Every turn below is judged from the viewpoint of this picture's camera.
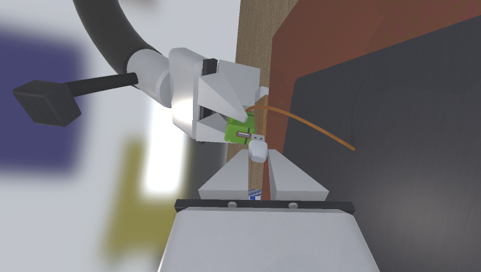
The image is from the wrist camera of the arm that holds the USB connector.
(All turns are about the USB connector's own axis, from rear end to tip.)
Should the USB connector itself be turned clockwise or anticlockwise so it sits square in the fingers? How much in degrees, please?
14 deg anticlockwise
